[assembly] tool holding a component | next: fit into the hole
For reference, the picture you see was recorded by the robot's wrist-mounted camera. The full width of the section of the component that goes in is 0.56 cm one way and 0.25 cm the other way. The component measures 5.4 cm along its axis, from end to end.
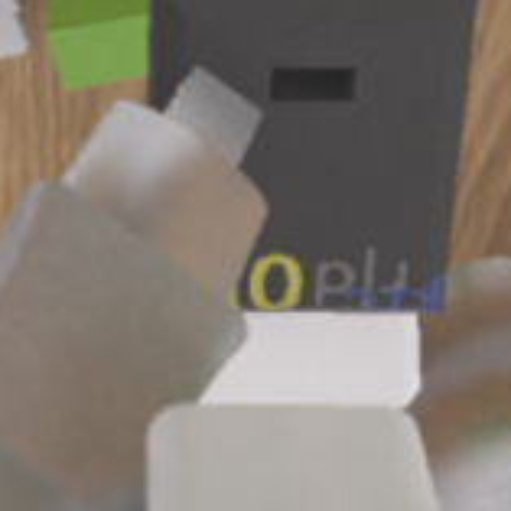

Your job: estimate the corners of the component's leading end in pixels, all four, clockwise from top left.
(197, 64), (263, 112), (244, 135), (178, 88)

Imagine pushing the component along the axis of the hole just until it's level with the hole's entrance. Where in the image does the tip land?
(218, 81)

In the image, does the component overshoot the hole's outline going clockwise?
Yes.

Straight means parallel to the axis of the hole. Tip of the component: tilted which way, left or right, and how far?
18° to the right

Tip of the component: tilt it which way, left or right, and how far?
18° to the left

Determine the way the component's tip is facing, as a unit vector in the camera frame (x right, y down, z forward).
[0.33, -0.40, 0.86]

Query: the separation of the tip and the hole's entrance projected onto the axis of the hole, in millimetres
2.7 mm

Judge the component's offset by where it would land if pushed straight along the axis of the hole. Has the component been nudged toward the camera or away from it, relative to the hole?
Toward it

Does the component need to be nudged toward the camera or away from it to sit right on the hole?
Away from it

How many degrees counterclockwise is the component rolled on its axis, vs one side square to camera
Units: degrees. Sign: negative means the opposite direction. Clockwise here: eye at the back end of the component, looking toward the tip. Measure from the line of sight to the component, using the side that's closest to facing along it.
-9

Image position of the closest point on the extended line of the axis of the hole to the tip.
(316, 105)

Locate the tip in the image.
(220, 100)

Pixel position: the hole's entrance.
(312, 86)
